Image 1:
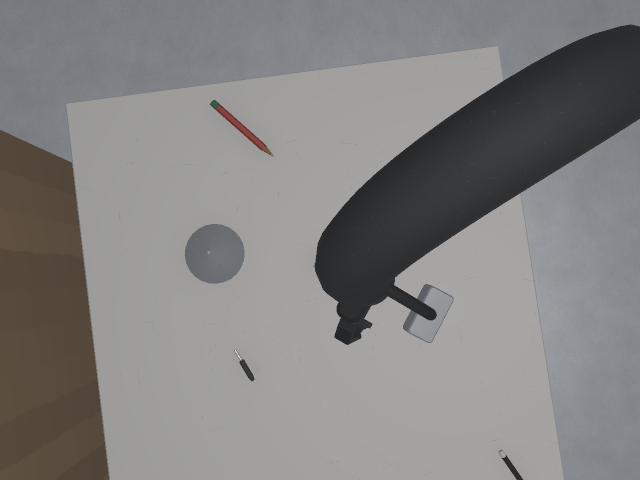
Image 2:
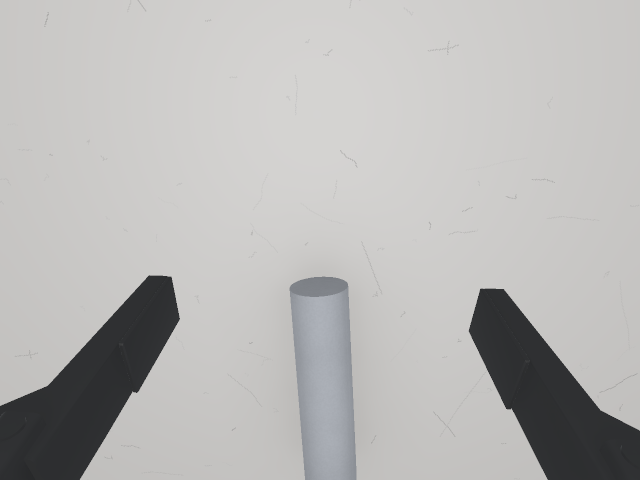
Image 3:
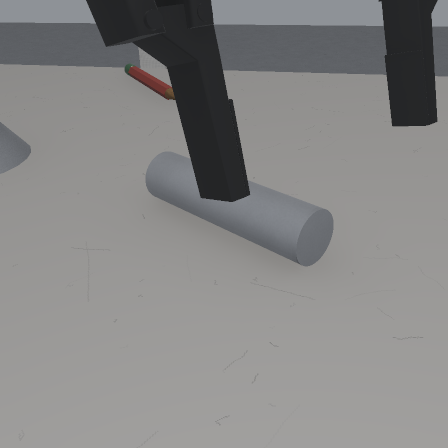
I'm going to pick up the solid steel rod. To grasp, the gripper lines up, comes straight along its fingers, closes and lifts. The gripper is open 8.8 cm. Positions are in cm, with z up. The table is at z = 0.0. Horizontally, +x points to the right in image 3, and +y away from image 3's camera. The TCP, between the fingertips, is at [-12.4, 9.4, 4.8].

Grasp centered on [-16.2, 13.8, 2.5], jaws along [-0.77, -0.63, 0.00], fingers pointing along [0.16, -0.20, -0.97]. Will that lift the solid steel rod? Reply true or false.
false
